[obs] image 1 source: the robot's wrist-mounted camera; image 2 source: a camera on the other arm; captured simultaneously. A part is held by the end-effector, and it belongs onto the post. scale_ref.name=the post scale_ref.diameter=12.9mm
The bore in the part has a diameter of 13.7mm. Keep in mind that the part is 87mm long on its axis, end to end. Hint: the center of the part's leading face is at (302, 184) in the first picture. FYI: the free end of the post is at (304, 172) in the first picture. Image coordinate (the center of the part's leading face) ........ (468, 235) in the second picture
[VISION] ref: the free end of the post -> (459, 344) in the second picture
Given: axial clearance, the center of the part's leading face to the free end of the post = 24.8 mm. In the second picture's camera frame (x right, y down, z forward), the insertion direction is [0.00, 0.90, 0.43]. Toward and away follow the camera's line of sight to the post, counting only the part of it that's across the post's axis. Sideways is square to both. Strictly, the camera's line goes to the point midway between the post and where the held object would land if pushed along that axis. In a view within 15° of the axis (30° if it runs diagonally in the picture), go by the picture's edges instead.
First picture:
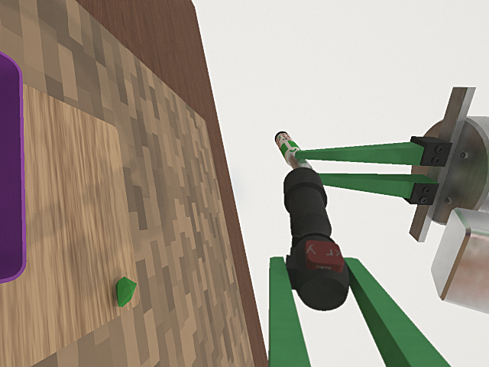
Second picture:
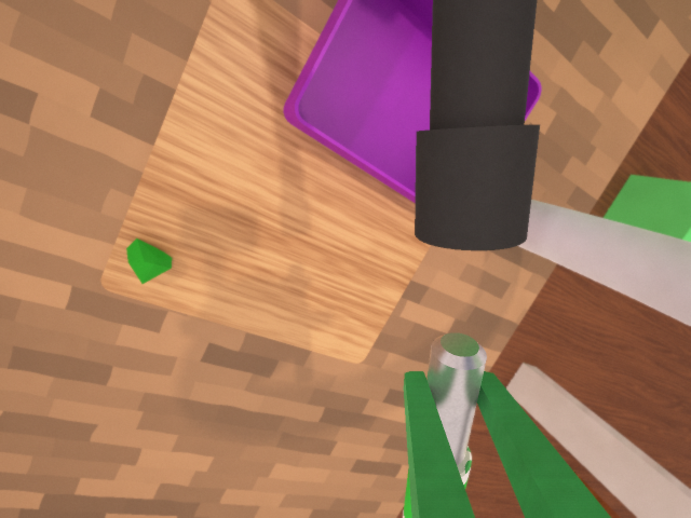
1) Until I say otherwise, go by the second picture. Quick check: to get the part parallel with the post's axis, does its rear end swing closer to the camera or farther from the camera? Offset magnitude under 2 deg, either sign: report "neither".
closer
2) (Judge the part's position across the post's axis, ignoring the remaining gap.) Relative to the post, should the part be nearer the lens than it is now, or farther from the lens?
Nearer
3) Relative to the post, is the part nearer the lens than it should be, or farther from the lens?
Farther
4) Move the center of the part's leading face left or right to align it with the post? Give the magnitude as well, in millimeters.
right, 2 mm
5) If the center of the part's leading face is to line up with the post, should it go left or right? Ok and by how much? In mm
right, 2 mm
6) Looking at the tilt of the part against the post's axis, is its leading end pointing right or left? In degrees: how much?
right, 5 deg
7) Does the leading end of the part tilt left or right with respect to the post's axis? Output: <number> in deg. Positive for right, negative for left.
5
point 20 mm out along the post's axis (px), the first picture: (311, 182)
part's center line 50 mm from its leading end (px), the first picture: (310, 229)
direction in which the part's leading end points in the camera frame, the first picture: [0.13, -0.41, 0.90]
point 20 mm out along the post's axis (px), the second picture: (472, 269)
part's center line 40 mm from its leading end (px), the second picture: (481, 32)
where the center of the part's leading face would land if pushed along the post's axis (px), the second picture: (453, 325)
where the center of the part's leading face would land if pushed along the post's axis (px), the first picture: (294, 171)
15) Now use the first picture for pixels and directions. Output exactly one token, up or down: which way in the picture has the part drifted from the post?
up
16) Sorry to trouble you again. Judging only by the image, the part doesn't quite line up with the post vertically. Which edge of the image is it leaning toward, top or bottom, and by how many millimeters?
Top, 1 mm
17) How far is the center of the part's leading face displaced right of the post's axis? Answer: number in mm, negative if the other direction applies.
-7
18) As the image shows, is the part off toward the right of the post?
No
